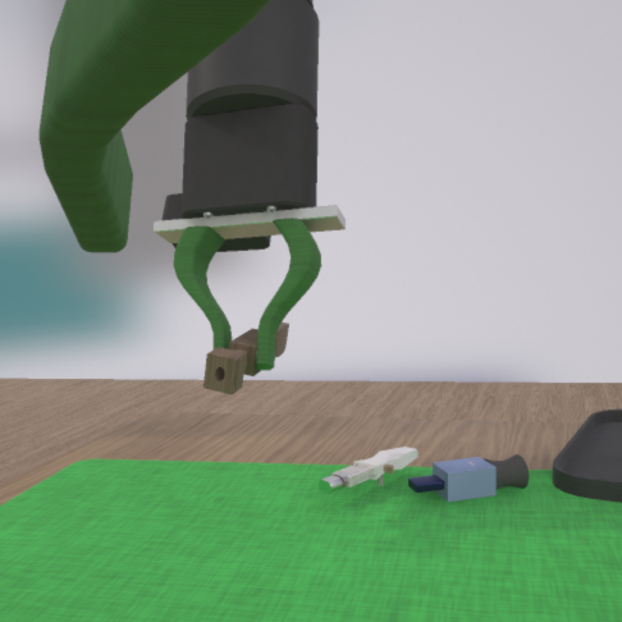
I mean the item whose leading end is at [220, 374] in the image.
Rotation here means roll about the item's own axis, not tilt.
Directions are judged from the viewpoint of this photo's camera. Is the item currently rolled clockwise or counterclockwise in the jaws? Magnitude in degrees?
13 degrees clockwise
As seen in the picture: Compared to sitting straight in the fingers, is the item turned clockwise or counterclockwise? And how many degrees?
13 degrees clockwise
